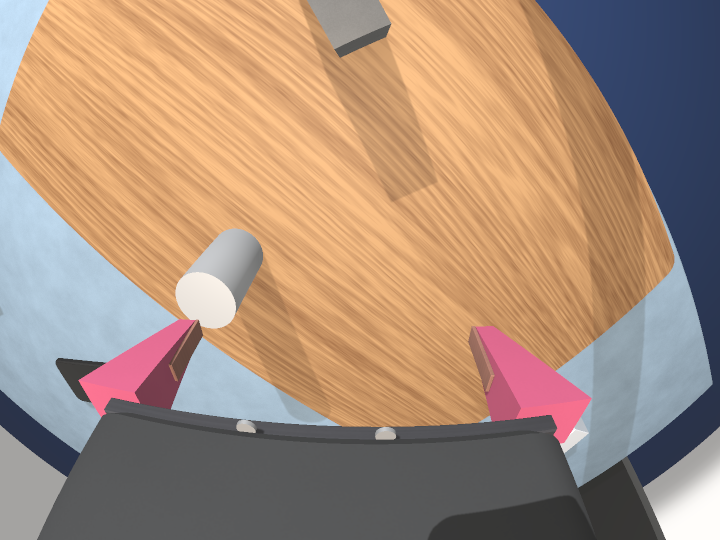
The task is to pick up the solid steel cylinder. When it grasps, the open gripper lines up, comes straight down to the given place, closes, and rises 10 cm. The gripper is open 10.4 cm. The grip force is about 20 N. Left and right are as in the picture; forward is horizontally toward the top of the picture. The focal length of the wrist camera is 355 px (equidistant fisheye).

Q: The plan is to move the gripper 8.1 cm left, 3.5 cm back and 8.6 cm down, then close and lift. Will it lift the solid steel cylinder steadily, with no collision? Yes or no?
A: Yes

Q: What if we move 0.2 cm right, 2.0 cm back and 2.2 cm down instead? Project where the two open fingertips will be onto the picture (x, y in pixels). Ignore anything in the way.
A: [232, 332] and [455, 337]

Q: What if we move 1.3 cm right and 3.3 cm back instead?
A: [247, 387] and [483, 390]
